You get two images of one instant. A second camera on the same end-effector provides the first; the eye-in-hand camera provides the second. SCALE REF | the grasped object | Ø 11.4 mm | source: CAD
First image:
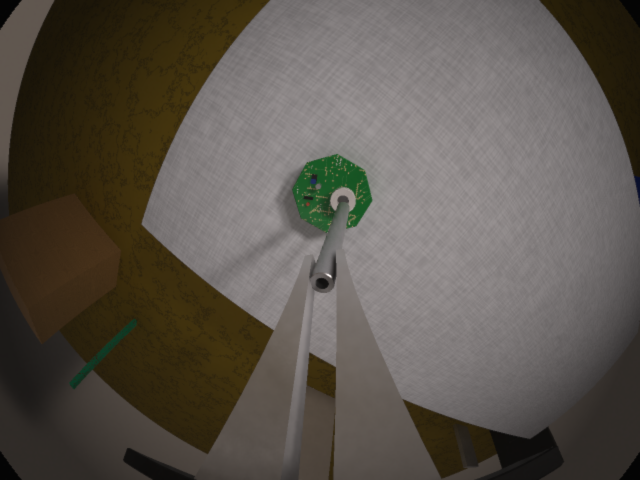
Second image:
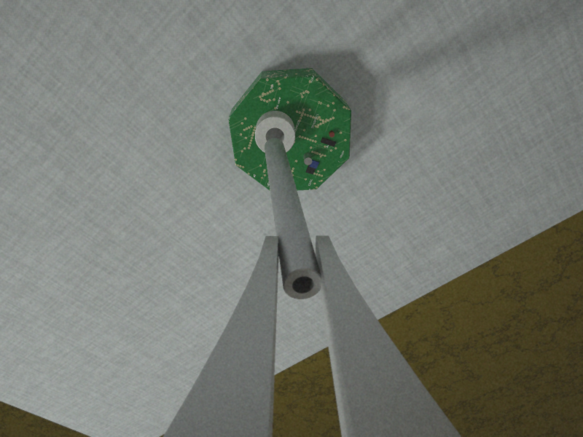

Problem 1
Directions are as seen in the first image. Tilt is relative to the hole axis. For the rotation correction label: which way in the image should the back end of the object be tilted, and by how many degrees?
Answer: Right, 4°
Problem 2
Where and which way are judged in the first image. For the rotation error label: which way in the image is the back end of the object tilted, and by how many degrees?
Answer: Left, 4°
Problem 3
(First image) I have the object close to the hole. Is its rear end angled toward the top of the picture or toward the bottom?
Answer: Bottom
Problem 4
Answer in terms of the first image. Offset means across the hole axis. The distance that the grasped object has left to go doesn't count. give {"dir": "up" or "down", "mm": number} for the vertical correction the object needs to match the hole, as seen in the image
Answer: {"dir": "up", "mm": 2.1}
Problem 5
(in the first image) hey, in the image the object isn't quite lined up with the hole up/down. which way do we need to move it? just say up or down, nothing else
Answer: up
